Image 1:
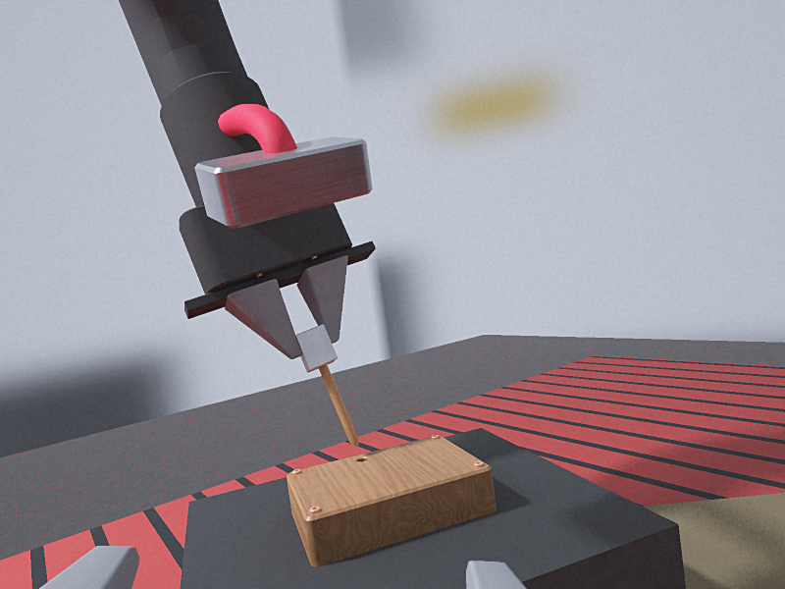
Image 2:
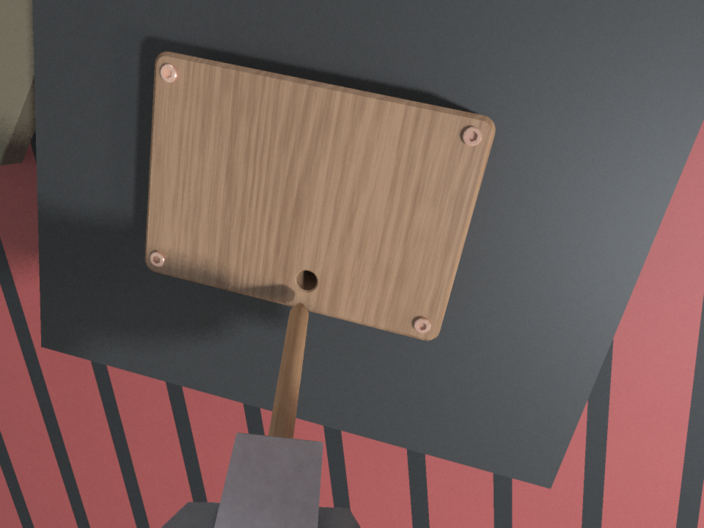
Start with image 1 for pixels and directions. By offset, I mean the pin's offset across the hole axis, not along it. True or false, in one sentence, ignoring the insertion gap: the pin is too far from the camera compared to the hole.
True, it is too far from the camera.

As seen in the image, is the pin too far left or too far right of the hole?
Too far left

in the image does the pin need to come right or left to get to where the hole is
right

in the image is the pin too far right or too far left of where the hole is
too far left

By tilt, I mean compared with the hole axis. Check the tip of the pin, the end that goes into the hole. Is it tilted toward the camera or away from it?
Toward the camera

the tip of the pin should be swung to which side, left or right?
left

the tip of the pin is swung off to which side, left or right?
right

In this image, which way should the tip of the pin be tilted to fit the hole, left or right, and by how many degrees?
Left, 15.2 degrees
